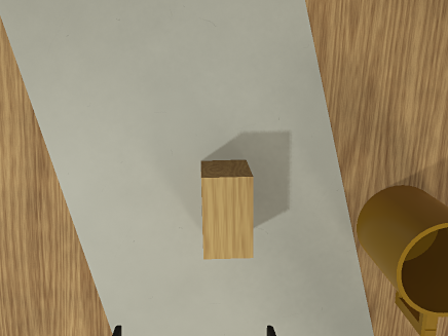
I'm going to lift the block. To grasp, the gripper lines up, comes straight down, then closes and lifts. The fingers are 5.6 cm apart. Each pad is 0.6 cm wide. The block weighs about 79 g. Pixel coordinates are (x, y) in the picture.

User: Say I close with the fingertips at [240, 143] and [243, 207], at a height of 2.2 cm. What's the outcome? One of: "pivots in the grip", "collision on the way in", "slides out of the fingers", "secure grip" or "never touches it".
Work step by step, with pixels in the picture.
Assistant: Way in: a finger hits the block at [243, 221].
Answer: collision on the way in
